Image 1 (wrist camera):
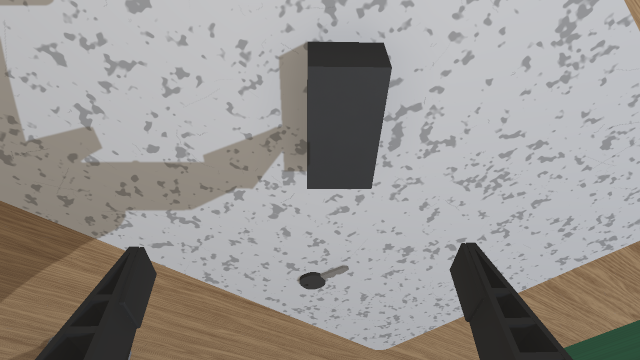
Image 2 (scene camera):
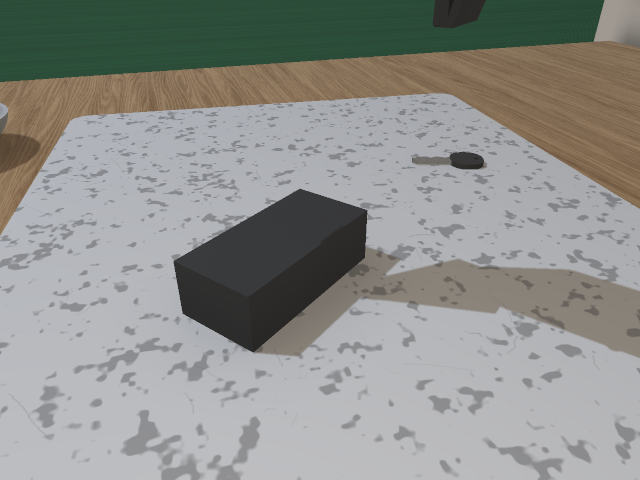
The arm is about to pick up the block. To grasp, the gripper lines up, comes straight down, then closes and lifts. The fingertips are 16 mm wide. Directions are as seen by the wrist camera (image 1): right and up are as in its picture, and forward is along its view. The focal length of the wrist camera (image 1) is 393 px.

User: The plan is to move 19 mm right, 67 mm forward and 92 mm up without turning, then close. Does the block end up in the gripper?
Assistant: Yes

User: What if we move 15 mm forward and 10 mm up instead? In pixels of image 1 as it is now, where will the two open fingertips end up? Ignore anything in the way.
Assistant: (168, 226) and (441, 223)

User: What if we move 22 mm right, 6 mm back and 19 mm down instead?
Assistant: (210, 320) and (525, 314)
